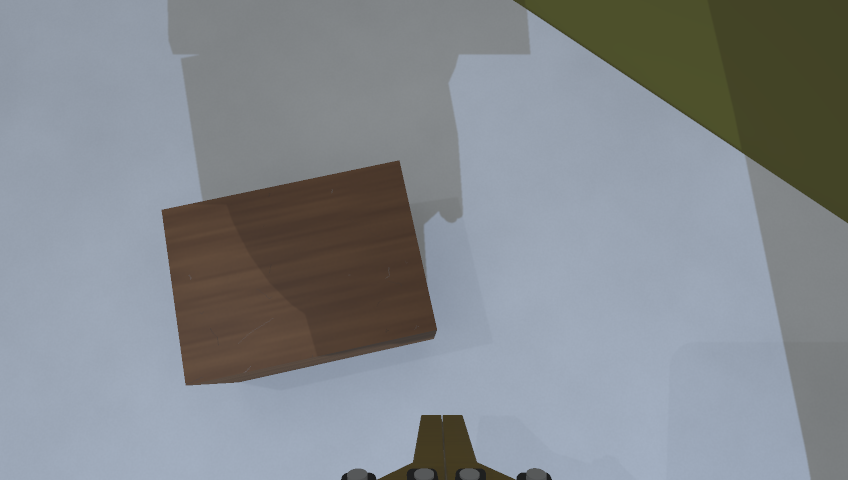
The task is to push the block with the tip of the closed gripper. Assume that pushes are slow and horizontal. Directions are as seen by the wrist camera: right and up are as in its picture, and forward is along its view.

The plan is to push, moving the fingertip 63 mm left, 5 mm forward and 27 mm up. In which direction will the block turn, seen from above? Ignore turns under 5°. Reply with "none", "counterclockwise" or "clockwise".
clockwise
